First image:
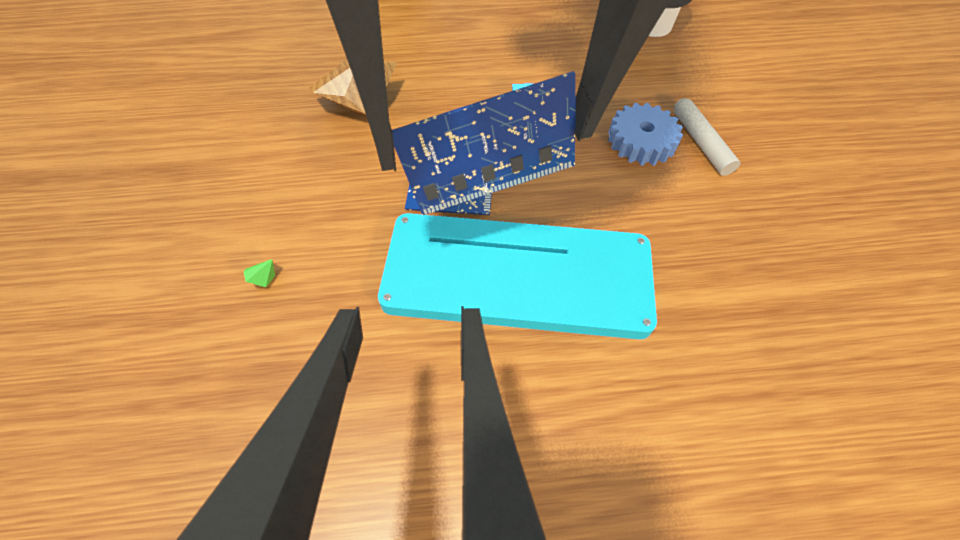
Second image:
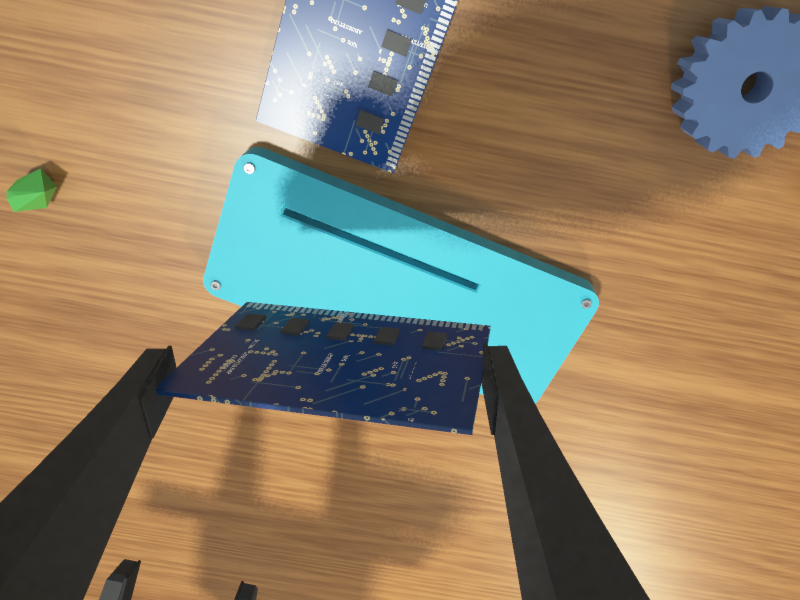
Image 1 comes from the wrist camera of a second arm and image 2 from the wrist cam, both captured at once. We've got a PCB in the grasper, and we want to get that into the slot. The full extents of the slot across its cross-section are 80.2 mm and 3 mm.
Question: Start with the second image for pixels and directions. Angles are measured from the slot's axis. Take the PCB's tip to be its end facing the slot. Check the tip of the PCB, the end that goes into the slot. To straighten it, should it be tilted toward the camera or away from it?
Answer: Toward the camera
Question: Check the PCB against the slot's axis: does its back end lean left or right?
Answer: Left
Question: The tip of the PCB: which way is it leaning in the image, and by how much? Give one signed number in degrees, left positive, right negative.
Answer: -9°
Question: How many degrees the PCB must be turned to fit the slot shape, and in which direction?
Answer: 22° clockwise
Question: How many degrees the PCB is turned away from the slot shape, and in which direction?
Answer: 22° counterclockwise
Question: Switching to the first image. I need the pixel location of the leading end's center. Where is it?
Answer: (498, 189)
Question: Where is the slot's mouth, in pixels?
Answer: (497, 244)
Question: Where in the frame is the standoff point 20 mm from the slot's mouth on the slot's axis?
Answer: (498, 224)
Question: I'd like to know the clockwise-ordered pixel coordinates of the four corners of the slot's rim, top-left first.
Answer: (430, 236), (566, 248), (566, 253), (429, 240)
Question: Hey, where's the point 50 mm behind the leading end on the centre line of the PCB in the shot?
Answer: (483, 108)
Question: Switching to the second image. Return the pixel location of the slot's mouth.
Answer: (382, 250)
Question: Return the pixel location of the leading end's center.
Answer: (364, 315)
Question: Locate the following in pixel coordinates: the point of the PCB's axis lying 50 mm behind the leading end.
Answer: (310, 403)
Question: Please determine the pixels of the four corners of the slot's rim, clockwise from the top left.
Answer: (285, 208), (478, 284), (474, 290), (283, 215)
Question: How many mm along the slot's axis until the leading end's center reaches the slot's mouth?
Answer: 49 mm
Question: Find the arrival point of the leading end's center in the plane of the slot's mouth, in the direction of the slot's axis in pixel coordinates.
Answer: (379, 251)
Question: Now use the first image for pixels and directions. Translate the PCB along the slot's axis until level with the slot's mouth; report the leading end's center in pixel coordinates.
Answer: (495, 245)
